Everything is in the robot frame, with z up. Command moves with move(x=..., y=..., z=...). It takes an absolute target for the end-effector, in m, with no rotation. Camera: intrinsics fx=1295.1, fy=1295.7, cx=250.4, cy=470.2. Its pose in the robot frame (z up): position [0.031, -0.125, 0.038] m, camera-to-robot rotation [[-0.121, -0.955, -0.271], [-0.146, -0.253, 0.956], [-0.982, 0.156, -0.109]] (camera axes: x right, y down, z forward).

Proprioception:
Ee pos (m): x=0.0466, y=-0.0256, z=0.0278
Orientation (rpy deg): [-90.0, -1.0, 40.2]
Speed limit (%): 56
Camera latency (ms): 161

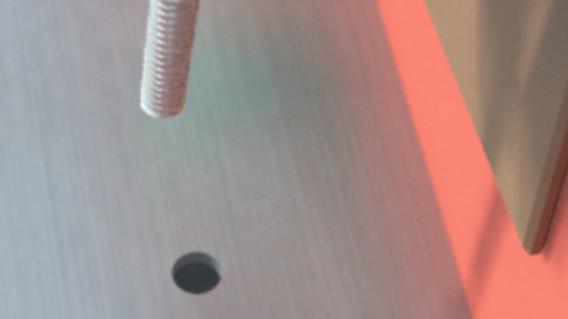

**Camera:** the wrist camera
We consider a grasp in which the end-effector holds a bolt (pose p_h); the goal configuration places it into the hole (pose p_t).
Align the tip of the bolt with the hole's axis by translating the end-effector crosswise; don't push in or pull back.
move(x=0.0420, y=-0.0295, z=0.0258)

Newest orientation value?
[-90.0, -1.0, 40.2]
